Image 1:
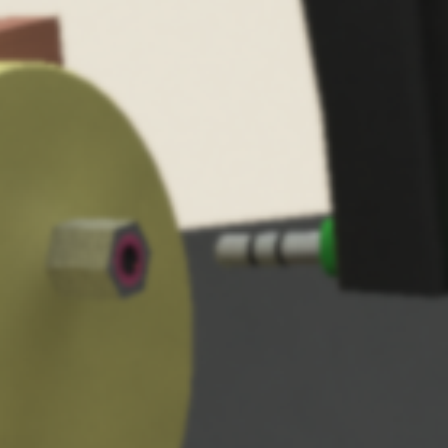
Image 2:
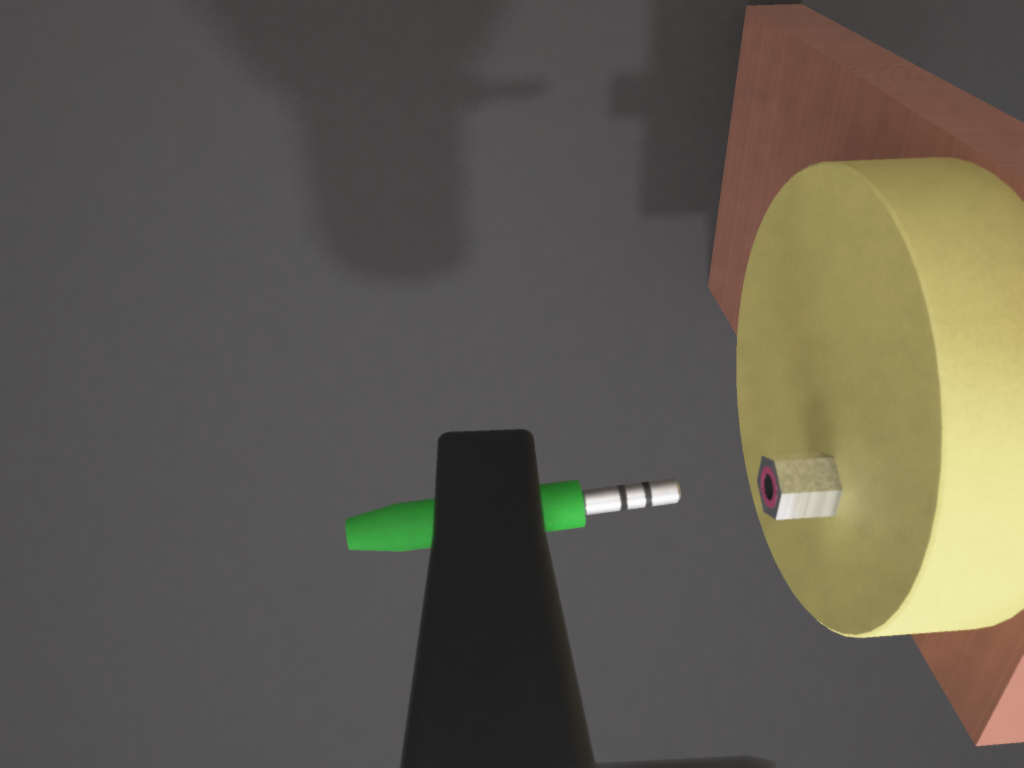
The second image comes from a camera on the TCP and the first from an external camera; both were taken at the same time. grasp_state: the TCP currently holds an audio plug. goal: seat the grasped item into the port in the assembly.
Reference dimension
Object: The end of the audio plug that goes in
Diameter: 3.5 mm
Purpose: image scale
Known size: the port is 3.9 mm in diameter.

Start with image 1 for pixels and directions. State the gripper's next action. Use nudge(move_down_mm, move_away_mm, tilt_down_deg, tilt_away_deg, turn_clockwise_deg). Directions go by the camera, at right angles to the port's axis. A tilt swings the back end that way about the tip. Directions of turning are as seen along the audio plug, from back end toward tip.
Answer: nudge(1.3, 2.6, 3, -2, 0)
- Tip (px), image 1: [221, 251]
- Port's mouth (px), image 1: [129, 260]
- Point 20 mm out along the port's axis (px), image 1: [278, 264]
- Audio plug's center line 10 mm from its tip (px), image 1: [300, 248]
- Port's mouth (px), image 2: [768, 487]
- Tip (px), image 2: [678, 490]
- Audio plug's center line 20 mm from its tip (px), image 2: [538, 508]
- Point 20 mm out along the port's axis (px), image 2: [632, 495]
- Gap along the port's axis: 14.1 mm
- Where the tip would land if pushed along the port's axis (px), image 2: [775, 483]
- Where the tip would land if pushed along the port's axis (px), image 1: [117, 248]
